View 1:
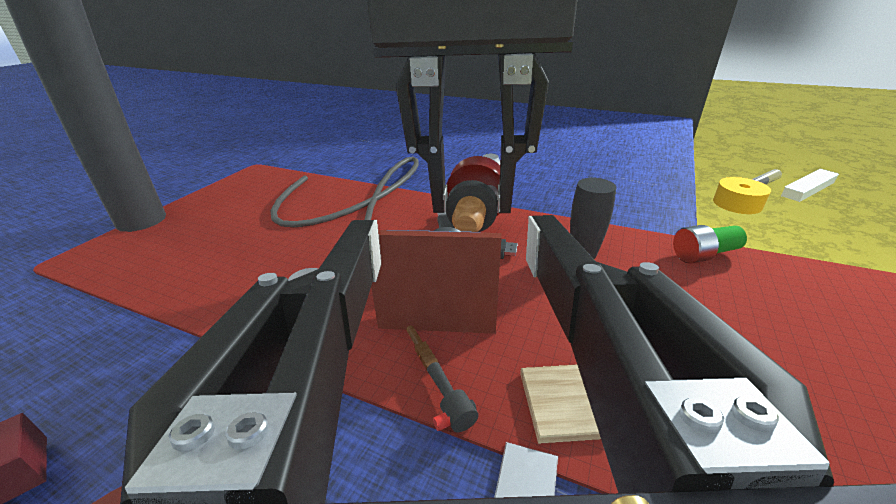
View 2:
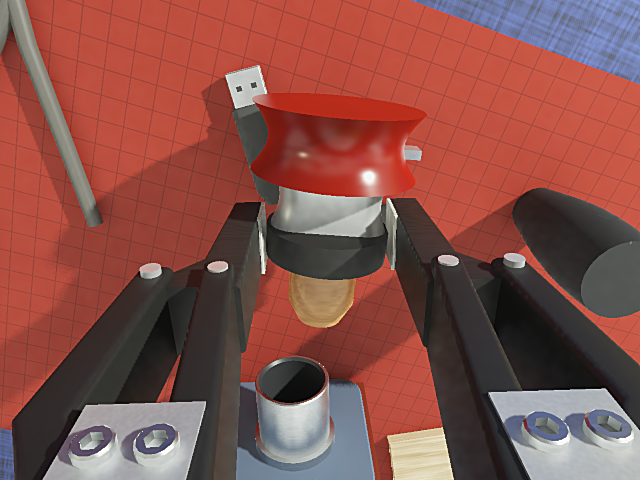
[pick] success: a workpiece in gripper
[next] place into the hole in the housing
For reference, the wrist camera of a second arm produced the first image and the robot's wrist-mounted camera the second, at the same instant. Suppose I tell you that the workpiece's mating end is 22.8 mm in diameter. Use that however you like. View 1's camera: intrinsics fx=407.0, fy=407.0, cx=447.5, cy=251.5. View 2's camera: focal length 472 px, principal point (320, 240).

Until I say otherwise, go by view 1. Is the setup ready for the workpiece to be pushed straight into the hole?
Not yet. Swing the workpiece's tail end 6 degrees left, pivoting on its tip. Shift the workpiece 11 mm left. Then guide it straight in.
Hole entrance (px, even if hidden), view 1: (447, 245)
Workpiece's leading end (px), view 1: (465, 225)
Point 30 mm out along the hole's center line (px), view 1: (451, 222)
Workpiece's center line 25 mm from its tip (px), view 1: (470, 209)
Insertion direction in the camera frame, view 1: [-0.08, 0.55, -0.83]
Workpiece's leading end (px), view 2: (319, 315)
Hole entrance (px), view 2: (292, 378)
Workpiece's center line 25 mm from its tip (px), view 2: (325, 251)
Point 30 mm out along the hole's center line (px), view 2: (288, 311)
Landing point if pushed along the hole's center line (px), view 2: (320, 375)
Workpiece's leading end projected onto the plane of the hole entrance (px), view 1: (463, 246)
